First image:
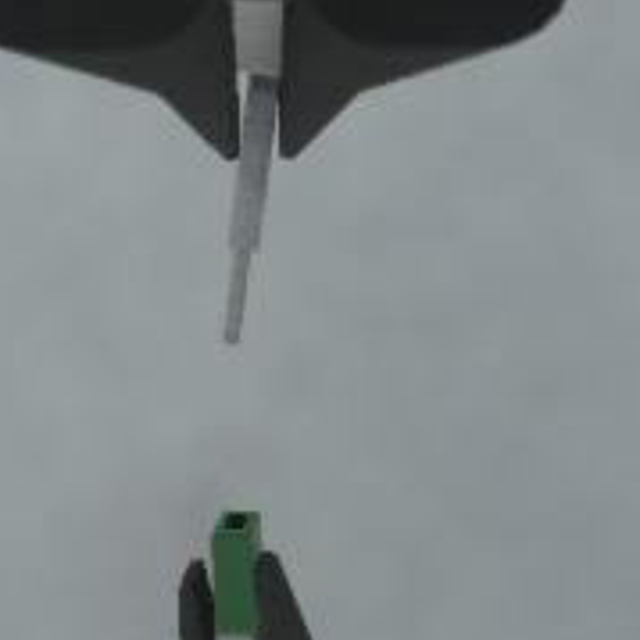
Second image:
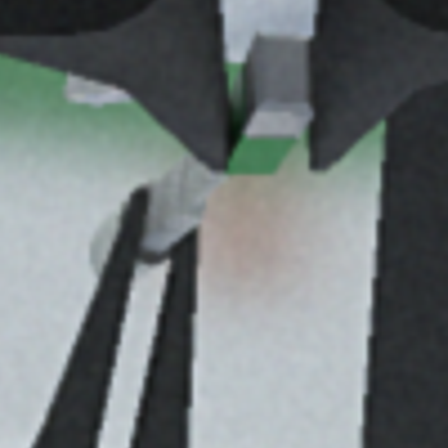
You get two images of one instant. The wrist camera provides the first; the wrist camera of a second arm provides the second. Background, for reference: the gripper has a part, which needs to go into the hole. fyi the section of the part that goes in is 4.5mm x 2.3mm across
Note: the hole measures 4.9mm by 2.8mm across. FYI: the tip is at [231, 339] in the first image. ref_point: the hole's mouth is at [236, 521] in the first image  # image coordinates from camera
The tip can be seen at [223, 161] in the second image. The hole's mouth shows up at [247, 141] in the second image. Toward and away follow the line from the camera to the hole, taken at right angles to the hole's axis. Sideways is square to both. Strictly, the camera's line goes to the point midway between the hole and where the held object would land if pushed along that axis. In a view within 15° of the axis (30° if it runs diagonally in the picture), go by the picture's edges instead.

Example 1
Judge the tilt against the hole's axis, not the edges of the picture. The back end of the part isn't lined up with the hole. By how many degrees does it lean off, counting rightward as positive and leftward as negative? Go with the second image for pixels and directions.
-8°

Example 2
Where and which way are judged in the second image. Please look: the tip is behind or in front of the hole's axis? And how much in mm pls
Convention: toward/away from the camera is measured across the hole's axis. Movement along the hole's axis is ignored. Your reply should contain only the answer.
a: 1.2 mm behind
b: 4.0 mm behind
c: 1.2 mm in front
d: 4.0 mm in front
b

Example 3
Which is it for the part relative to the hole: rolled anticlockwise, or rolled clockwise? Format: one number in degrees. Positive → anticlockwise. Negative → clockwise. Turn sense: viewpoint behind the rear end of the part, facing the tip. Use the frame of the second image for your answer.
+9

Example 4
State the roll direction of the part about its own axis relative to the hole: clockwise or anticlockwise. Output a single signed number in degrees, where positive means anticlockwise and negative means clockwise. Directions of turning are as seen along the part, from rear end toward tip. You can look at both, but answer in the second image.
+9

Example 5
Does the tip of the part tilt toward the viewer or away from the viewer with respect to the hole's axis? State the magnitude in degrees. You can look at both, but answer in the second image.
Away, 5°

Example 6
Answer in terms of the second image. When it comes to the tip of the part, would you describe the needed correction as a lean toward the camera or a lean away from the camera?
Toward

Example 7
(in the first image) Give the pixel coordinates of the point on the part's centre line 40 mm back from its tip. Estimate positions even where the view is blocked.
[269, 39]

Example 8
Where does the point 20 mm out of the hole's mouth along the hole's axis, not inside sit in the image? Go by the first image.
[230, 379]

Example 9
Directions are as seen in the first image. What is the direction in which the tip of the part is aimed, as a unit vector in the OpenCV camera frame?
[-0.13, 0.96, 0.24]

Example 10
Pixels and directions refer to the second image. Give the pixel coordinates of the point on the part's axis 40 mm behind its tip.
[146, 229]

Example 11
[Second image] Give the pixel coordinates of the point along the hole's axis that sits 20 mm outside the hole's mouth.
[223, 185]

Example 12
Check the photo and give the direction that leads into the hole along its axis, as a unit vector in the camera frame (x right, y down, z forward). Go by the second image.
[0.16, -0.18, -0.97]

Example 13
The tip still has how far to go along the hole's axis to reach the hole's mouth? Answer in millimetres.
24.2 mm

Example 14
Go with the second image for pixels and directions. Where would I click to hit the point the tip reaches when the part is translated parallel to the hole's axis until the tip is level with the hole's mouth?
[252, 104]

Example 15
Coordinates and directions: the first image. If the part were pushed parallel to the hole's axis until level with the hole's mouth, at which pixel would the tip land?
[238, 508]

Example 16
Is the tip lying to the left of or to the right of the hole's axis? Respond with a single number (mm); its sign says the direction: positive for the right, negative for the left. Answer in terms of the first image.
+0.3

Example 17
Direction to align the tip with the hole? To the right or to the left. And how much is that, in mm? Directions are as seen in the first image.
Left, 0.3 mm
